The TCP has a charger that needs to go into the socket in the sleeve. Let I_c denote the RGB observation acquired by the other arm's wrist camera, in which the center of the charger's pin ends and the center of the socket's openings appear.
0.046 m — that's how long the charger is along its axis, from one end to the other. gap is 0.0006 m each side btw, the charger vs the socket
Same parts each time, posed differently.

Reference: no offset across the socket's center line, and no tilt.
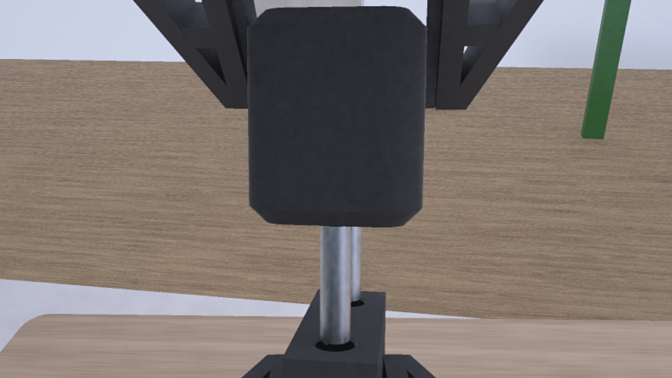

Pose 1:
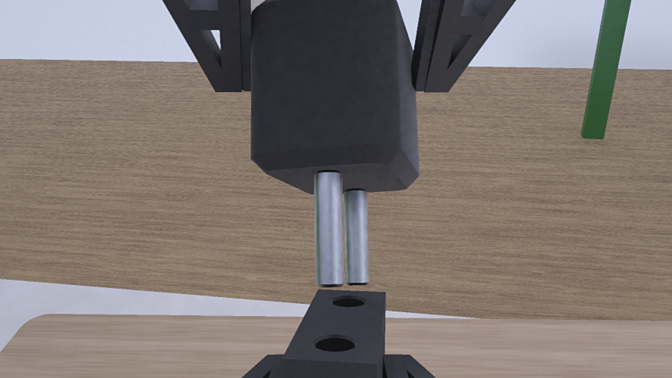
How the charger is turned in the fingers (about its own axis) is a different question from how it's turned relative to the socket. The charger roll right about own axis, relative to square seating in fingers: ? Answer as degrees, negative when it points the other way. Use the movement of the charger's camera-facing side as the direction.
-23

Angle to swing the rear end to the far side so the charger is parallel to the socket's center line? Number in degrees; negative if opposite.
-16

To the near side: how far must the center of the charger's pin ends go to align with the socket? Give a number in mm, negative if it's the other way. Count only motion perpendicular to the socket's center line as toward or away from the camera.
+4

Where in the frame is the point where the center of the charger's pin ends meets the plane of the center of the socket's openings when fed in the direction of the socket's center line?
(344, 311)

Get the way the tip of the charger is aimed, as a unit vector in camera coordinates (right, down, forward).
[0.02, 0.99, -0.15]

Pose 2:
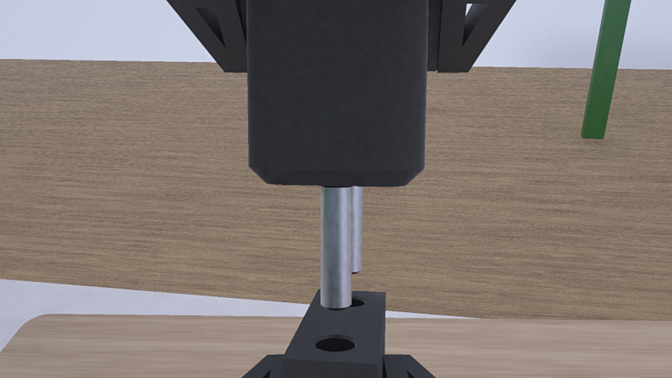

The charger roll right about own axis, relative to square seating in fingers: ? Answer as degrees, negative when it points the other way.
0

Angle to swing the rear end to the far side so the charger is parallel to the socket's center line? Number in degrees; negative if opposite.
0

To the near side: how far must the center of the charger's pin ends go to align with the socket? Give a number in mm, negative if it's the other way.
-1

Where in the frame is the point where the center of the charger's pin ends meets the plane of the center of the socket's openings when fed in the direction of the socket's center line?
(343, 321)

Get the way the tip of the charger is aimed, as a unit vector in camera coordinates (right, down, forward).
[-0.01, 0.99, 0.12]

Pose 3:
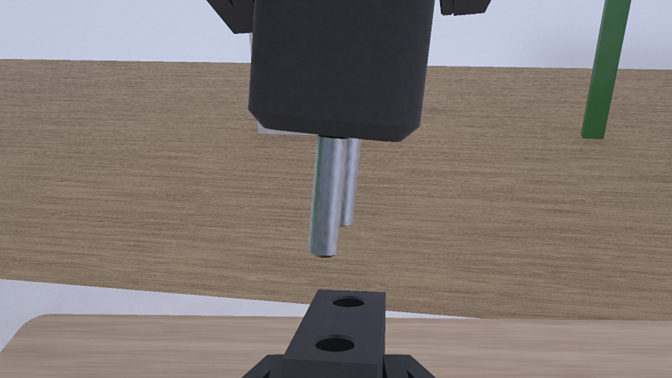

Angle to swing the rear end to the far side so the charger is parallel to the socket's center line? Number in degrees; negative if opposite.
+3

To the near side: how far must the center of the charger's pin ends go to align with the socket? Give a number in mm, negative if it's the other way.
+3

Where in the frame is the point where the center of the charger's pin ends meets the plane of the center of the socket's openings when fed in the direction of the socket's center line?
(331, 314)

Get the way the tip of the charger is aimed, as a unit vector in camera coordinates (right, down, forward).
[-0.09, 0.98, 0.18]
